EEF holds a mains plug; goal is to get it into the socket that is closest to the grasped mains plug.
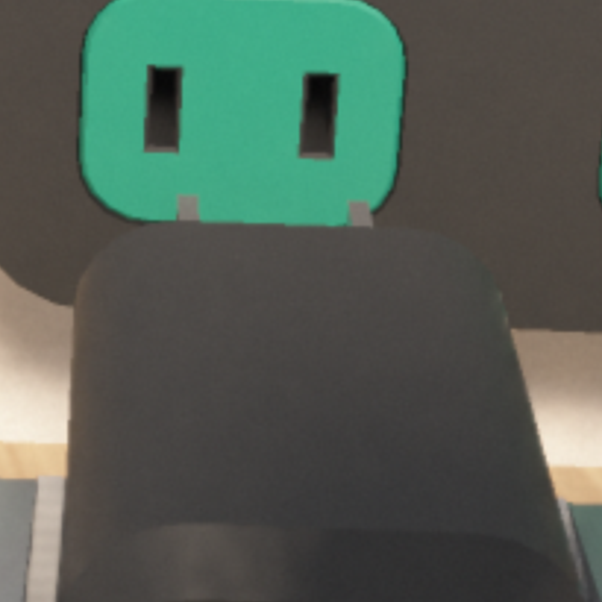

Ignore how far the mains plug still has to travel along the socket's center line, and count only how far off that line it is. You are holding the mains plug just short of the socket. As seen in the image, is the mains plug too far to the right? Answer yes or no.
Yes

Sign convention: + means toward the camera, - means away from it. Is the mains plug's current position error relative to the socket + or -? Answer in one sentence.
The error is -.

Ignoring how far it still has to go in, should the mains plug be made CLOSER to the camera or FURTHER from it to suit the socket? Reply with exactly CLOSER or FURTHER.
CLOSER

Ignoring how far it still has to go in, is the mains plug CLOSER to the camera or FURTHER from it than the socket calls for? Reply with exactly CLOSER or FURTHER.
FURTHER
